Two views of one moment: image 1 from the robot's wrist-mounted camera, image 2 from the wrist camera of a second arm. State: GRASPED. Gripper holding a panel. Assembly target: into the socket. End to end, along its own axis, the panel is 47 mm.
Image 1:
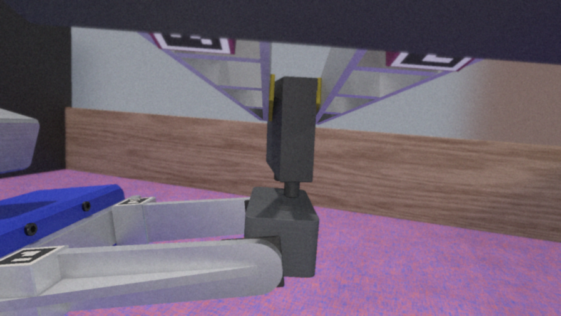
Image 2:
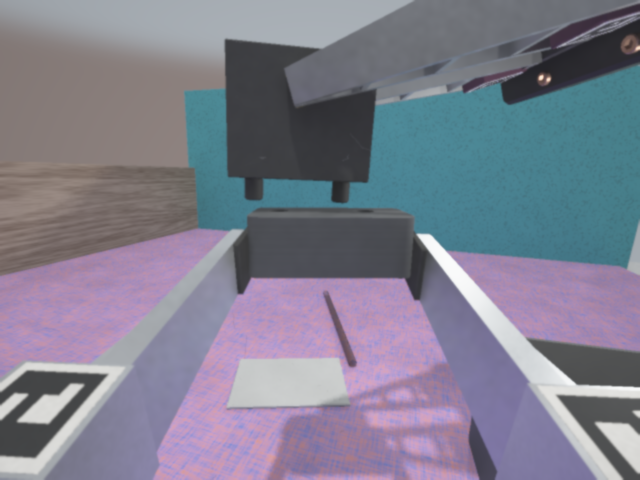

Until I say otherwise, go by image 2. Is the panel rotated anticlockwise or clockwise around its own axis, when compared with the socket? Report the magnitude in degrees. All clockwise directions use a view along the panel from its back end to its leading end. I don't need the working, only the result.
anticlockwise, 7.4°

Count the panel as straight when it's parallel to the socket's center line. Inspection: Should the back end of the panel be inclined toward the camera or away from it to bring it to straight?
The back end should be inclined 2.0° away from the camera.

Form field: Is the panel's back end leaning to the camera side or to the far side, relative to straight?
The back end leans 2.0° to the camera side.

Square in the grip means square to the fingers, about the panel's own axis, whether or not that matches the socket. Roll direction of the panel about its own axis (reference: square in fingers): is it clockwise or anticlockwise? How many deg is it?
anticlockwise, 7.5°

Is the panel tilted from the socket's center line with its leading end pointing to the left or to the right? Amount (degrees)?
left, 2.4°

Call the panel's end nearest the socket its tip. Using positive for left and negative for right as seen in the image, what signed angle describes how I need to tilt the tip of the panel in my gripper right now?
-2.4°
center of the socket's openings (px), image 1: (284, 199)
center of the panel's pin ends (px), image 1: (285, 187)
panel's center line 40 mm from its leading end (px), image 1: (288, 97)
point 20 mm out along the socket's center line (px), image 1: (288, 152)
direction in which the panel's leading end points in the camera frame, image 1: [-0.04, 0.99, 0.15]
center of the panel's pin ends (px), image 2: (297, 201)
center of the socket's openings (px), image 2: (320, 210)
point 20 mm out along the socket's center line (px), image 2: (321, 152)
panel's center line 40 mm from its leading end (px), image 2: (301, 76)
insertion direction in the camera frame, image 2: [-0.01, 0.97, 0.22]
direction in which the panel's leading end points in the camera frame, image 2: [-0.05, 0.97, 0.26]
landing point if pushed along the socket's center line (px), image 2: (297, 210)
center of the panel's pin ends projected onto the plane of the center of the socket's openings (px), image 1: (284, 195)

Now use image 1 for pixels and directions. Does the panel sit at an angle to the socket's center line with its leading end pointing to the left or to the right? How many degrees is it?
right, 1.8°

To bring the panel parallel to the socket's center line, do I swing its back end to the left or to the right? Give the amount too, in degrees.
right, 1.8°
